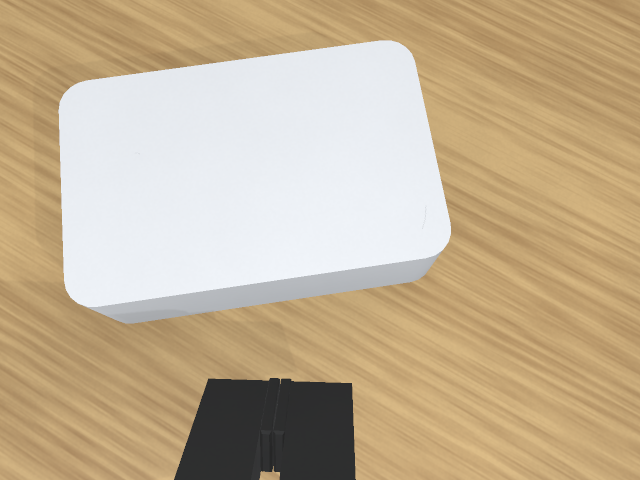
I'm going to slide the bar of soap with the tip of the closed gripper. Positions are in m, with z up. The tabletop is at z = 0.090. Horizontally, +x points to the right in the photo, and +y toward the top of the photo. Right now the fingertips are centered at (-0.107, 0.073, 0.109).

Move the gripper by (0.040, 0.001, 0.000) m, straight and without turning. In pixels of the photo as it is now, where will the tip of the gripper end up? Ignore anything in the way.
(466, 393)

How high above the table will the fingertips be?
0.019 m

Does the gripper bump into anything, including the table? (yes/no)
no

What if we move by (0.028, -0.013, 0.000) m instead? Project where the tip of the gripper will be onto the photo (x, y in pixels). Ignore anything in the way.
(413, 460)
